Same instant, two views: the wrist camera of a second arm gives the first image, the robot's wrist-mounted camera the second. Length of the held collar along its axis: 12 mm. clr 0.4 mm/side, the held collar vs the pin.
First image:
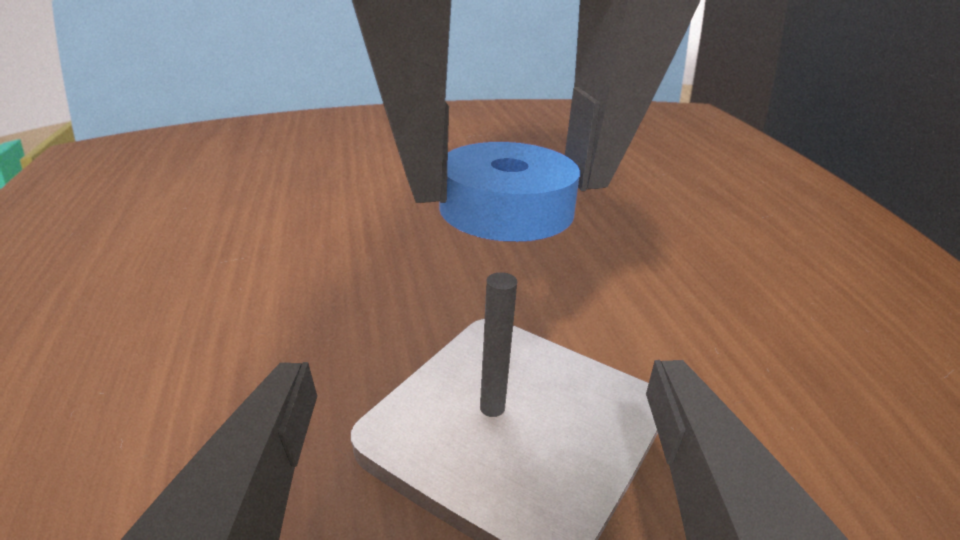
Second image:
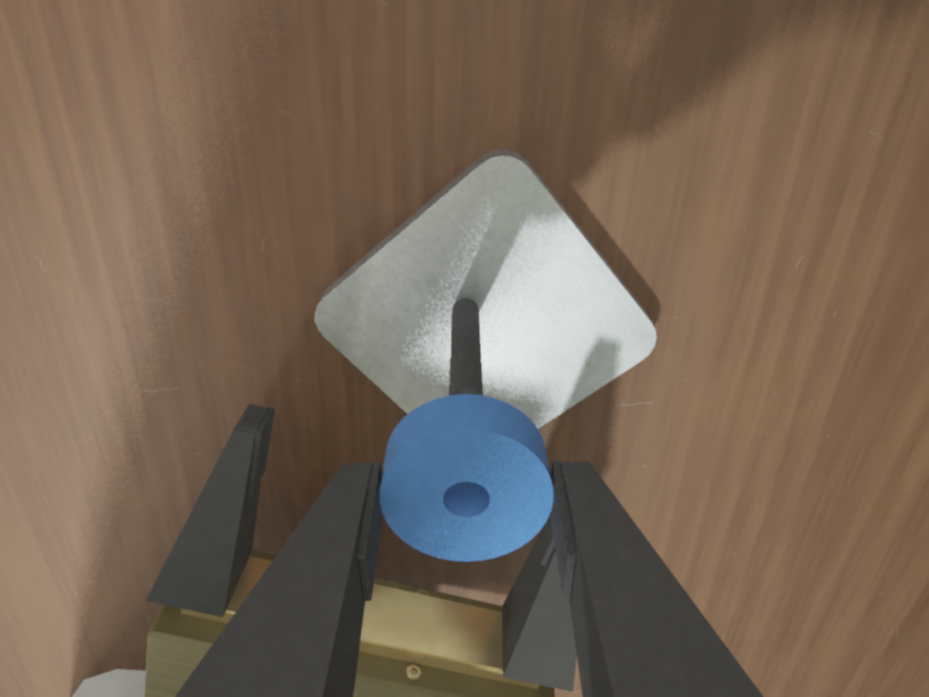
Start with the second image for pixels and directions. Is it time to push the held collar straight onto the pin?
Yes. It's lined up and straight, so push it straight on.
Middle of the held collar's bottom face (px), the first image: [506, 209]
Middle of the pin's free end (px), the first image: [501, 280]
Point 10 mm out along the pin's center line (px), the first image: [504, 250]
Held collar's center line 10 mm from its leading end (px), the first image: [509, 173]
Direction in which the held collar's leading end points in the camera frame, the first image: [-0.04, 0.84, 0.54]
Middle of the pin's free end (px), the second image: [466, 402]
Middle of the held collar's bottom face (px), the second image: [466, 460]
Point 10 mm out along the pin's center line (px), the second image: [466, 425]
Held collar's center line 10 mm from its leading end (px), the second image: [466, 491]
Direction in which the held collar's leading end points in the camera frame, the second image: [0.00, -0.49, 0.87]
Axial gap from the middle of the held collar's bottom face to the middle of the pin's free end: 23 mm
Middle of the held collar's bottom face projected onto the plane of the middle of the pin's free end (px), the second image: [465, 402]
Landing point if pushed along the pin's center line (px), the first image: [501, 280]
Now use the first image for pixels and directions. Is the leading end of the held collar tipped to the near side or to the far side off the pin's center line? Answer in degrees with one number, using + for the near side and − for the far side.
0
